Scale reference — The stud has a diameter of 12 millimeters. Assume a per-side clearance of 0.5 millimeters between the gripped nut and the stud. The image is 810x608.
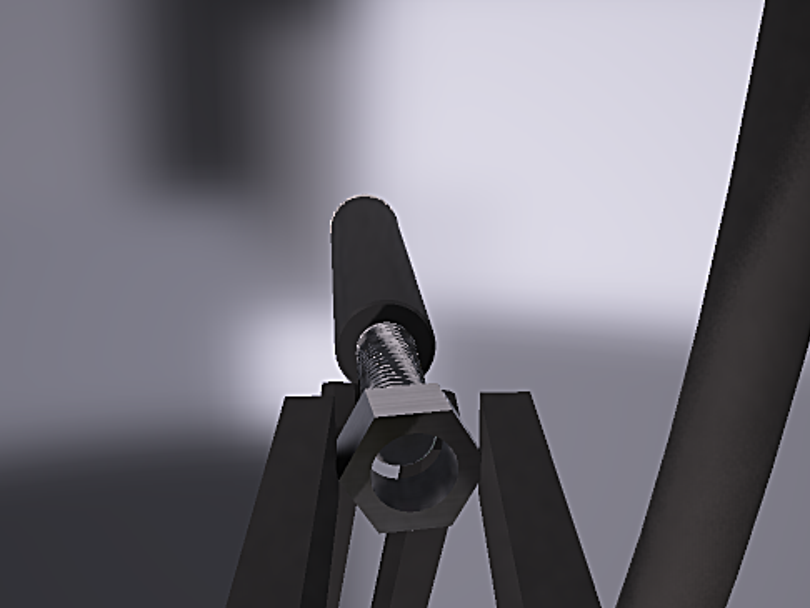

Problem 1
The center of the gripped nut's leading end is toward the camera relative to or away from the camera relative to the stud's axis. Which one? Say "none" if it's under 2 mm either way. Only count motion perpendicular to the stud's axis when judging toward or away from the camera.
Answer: none

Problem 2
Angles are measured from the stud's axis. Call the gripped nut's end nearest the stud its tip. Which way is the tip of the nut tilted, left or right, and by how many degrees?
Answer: Left, 6 degrees

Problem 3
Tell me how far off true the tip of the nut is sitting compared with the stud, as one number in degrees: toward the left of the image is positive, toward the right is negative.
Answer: 6°
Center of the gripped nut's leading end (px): [402, 441]
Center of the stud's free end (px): [400, 434]
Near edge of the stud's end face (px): [394, 402]
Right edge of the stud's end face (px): [436, 428]
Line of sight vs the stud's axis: 27°
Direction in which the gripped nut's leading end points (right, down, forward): [-0.12, -0.40, 0.91]
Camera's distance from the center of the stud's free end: 14.2 cm
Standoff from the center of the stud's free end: 3 mm
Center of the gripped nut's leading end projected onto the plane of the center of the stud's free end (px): [400, 434]
